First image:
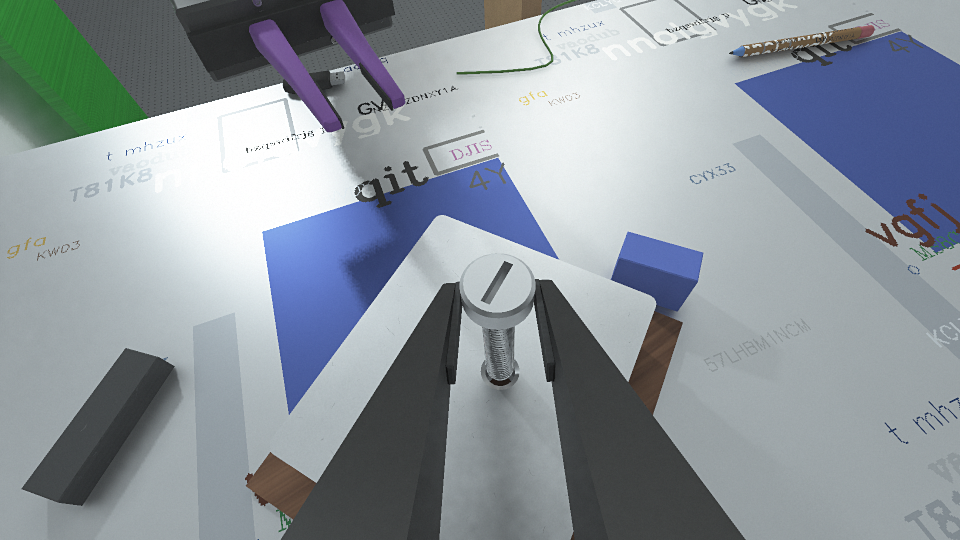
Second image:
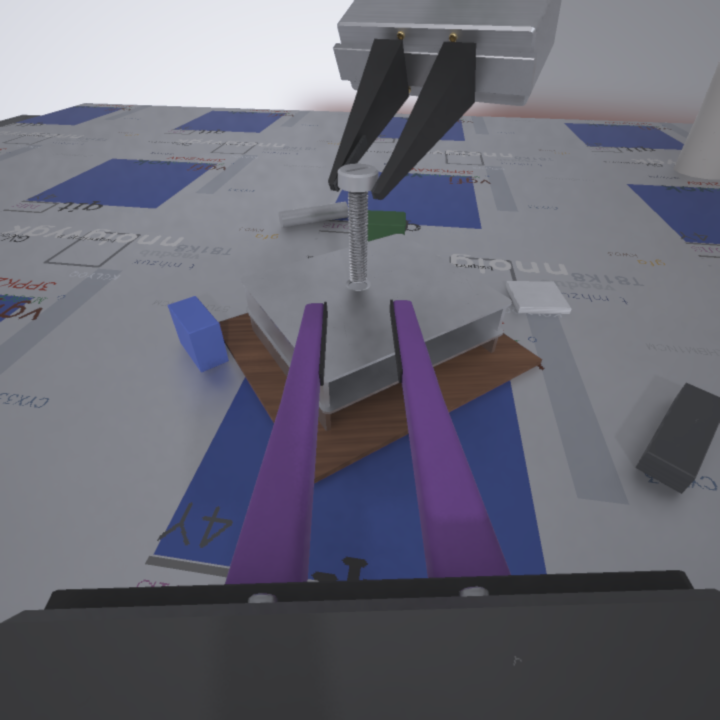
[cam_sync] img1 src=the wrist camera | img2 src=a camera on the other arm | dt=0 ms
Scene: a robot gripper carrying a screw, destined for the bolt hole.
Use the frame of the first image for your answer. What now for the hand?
It's lined up and straight, so push it straight in.
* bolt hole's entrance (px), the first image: [500, 370]
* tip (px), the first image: [499, 367]
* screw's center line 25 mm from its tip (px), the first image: [499, 343]
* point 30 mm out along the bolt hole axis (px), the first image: [499, 342]
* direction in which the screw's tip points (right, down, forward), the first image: [0.05, 0.55, 0.84]
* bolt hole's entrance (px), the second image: [358, 284]
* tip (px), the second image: [358, 279]
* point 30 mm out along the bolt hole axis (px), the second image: [358, 242]
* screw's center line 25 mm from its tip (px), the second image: [358, 244]
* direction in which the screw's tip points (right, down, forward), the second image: [0.00, 0.77, 0.64]
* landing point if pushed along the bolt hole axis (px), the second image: [358, 284]
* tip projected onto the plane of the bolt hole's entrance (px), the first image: [500, 370]

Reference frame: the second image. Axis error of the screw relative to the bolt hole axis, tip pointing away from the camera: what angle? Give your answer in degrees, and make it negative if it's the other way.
0
